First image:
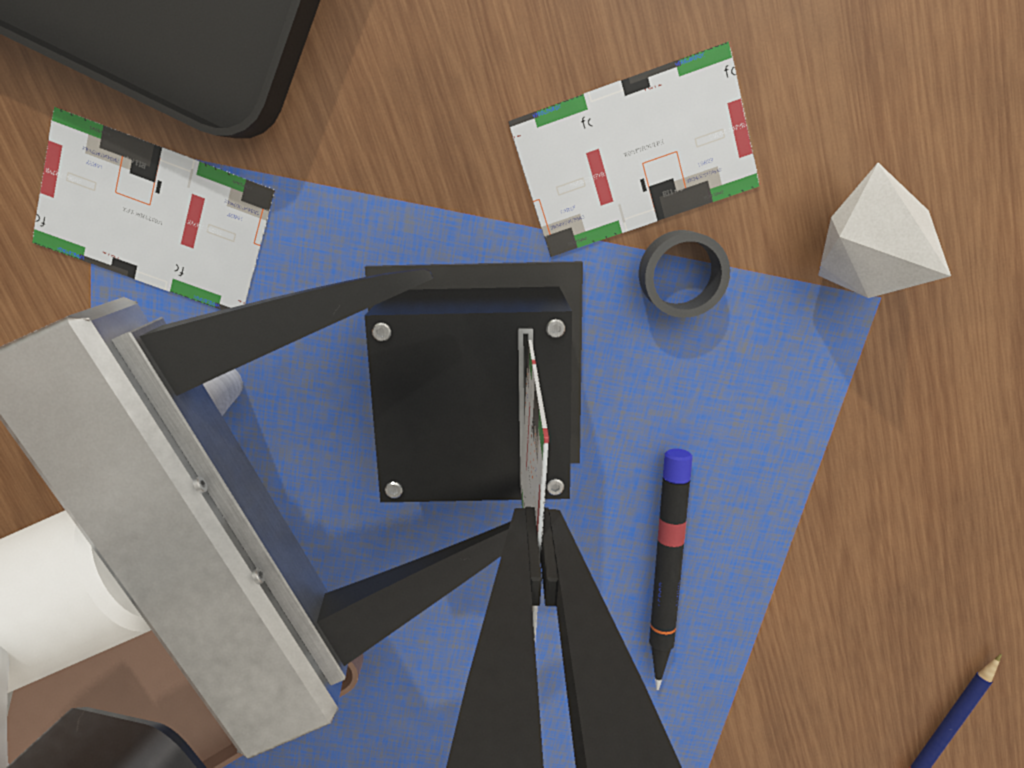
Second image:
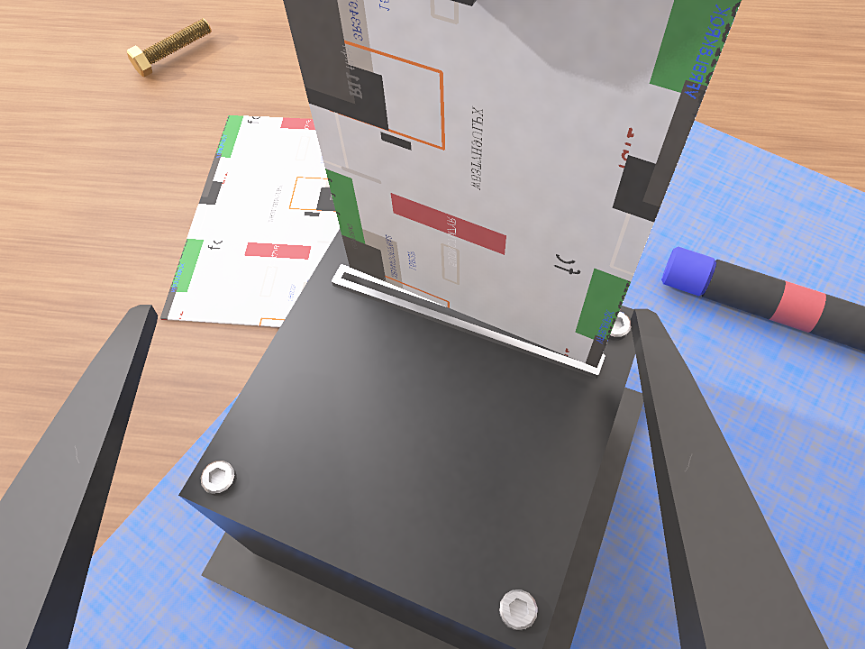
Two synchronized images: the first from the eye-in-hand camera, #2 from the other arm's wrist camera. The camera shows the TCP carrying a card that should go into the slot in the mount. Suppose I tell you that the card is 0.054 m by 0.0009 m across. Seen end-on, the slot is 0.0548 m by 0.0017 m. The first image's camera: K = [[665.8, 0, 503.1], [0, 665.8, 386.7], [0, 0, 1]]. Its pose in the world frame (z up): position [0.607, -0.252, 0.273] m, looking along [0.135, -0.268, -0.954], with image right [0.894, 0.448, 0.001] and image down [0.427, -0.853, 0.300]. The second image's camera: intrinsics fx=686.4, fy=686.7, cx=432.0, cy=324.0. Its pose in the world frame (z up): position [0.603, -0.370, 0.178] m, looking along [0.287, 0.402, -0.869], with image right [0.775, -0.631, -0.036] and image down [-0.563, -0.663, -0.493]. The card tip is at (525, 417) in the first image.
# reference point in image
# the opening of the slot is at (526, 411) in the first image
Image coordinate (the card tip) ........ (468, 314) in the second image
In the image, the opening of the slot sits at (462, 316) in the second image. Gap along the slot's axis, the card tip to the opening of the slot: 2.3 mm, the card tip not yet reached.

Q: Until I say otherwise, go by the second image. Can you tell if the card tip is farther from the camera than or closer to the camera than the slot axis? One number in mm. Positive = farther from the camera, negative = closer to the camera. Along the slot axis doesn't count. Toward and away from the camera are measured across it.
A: -0.7

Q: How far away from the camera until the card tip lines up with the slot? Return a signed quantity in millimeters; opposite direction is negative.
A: 0.7

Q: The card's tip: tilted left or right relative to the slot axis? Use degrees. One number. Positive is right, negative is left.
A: 0
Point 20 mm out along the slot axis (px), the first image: (528, 432)
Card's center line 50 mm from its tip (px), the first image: (532, 481)
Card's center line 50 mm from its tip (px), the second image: (471, 127)
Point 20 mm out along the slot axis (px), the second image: (463, 260)
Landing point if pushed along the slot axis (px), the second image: (468, 319)
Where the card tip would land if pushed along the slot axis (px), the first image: (525, 414)

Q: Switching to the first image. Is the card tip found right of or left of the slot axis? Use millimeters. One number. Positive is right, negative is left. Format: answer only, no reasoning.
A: -0.4
